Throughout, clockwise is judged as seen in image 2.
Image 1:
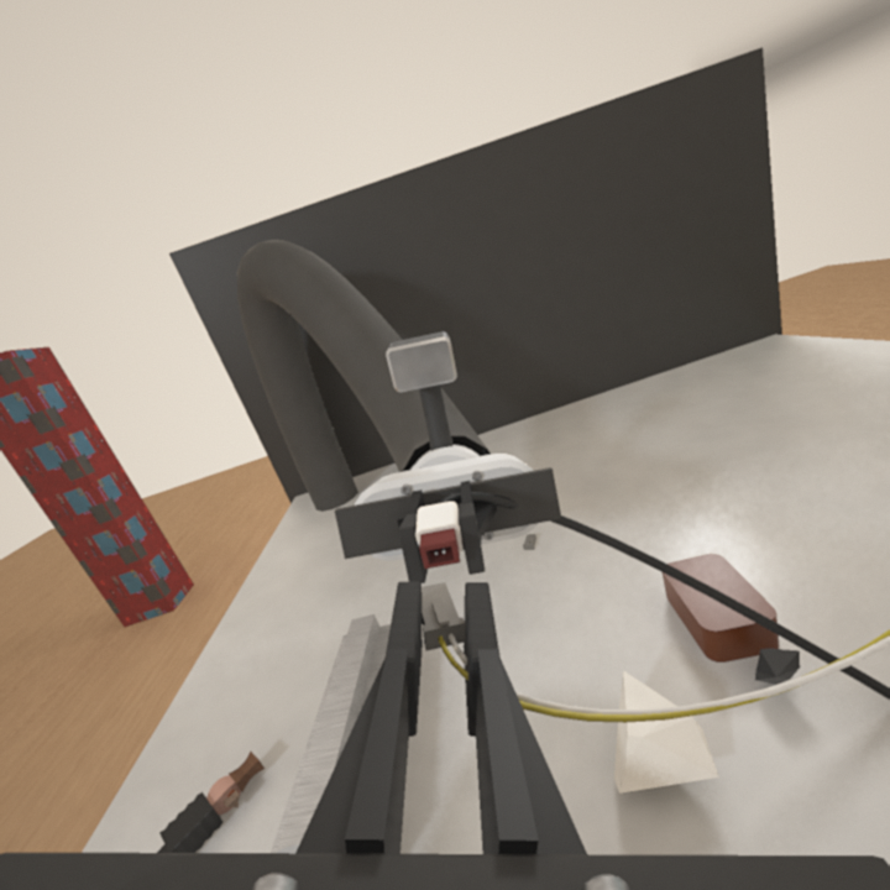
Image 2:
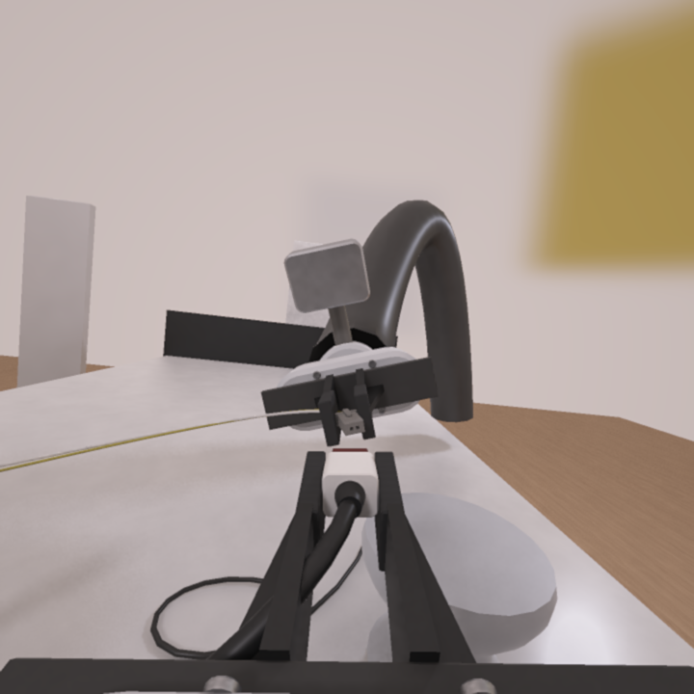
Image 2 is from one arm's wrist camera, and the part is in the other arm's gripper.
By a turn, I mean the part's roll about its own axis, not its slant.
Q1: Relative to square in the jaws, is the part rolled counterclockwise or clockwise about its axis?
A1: clockwise
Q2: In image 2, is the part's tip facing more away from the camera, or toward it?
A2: toward
